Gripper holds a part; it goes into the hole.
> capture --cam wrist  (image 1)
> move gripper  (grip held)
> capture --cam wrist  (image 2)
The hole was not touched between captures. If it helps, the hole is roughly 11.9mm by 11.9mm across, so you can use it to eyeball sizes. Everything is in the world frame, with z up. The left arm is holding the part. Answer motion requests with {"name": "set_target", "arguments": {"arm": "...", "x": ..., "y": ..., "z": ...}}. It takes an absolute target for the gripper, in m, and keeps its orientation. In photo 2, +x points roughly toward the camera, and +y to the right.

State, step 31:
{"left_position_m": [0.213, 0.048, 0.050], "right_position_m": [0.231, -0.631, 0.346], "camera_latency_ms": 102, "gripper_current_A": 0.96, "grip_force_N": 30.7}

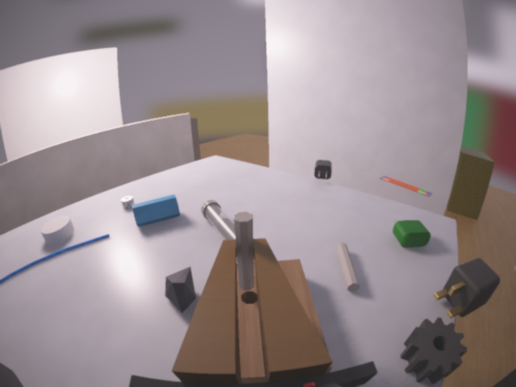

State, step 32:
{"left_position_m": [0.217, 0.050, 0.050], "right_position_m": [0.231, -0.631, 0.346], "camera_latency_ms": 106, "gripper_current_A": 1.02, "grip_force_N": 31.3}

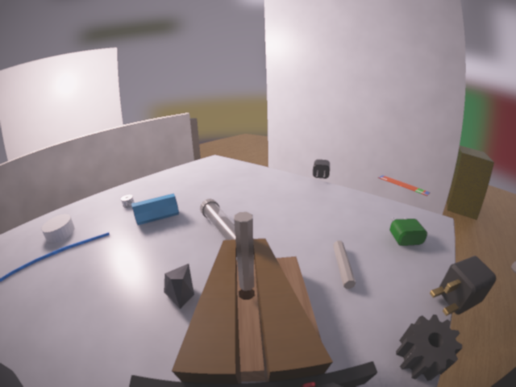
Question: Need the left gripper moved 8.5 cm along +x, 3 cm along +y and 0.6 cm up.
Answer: {"name": "set_target", "arguments": {"arm": "left", "x": 0.302, "y": 0.080, "z": 0.056}}
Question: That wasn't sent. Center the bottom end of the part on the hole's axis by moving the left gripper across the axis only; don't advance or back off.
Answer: {"name": "set_target", "arguments": {"arm": "left", "x": 0.218, "y": 0.049, "z": 0.050}}
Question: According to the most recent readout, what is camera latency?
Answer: 106 ms
